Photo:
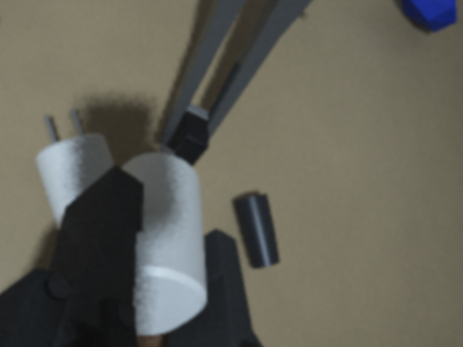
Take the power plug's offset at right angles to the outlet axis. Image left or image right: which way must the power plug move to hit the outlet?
Image right
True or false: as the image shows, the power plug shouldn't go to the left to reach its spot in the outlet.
True
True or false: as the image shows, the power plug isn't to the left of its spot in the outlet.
False
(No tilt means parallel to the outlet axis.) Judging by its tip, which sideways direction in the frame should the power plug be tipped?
Right
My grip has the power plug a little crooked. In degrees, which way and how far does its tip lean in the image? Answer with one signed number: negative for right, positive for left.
2°
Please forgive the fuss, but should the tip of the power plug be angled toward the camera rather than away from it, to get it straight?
Yes
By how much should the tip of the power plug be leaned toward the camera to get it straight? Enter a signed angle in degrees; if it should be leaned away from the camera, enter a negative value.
4°
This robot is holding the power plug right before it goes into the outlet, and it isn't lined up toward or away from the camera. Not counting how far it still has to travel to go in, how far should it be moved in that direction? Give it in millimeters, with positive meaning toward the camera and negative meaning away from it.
-6 mm
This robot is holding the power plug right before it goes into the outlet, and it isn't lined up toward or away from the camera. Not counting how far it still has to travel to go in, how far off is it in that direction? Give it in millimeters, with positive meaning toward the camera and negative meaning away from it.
+6 mm
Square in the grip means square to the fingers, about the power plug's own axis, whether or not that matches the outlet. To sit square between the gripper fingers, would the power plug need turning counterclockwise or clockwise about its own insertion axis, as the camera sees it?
Clockwise
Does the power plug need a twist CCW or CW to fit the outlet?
It needs an 8° twist CCW.
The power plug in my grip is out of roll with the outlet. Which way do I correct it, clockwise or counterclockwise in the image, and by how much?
Counterclockwise, by 8°.
